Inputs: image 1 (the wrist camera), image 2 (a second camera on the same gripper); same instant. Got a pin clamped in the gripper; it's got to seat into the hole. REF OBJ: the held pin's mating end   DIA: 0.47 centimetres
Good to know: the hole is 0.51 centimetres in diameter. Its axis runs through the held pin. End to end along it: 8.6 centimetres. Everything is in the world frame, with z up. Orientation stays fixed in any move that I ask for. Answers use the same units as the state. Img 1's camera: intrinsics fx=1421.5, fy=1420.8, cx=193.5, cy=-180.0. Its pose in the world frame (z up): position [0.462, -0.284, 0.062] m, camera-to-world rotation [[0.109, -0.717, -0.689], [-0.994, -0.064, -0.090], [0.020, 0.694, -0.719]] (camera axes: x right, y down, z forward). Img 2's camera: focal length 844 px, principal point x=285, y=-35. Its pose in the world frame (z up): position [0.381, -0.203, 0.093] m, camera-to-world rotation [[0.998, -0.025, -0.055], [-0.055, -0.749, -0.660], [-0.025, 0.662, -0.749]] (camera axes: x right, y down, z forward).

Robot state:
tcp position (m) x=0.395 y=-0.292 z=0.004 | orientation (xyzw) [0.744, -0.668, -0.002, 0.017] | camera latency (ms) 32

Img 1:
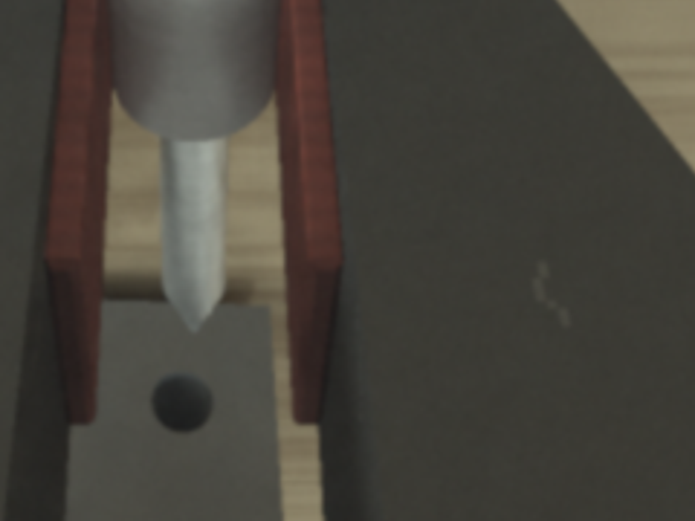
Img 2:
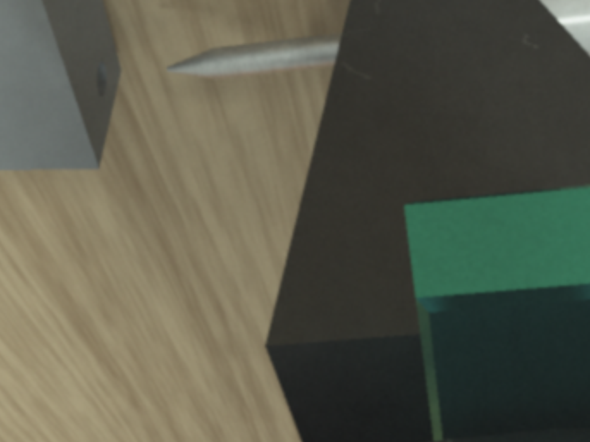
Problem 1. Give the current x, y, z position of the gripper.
x=0.395 y=-0.292 z=0.004
